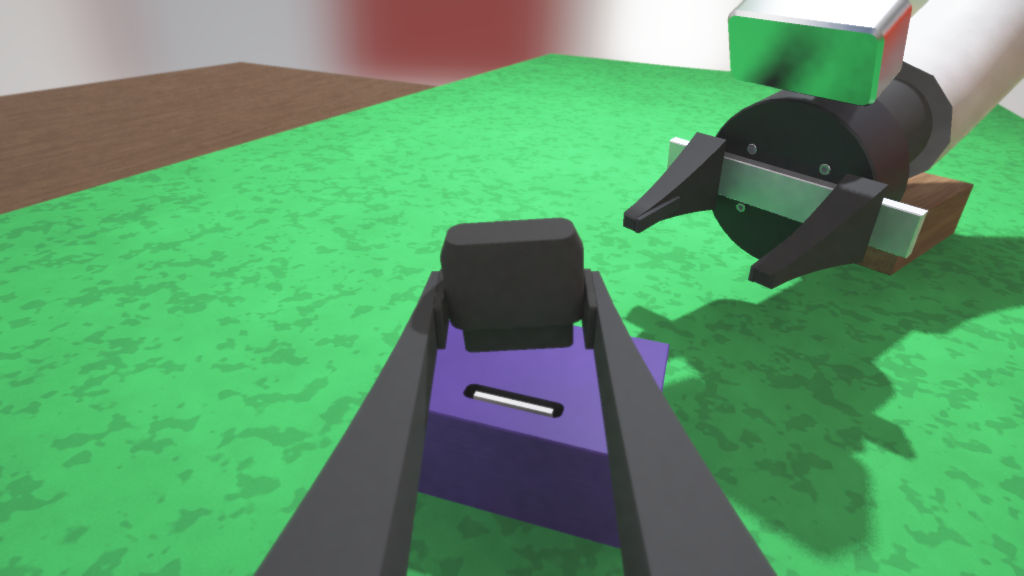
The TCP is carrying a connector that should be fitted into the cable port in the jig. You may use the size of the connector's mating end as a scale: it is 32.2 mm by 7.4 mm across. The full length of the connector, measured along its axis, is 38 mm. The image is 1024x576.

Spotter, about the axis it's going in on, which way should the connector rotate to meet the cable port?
Clockwise
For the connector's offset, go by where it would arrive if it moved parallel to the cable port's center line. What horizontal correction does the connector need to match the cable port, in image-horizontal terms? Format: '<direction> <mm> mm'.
left 0.8 mm
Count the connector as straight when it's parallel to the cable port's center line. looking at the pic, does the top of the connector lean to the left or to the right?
left
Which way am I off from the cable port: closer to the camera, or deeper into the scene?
Closer to the camera.
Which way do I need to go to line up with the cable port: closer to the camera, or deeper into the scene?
Deeper into the scene.
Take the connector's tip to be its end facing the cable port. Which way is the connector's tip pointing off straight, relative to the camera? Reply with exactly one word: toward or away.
away
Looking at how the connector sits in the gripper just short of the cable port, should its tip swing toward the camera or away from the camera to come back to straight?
Its tip should swing 8° toward the camera.
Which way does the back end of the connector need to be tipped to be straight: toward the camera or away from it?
The back end needs to be tipped away from the camera.
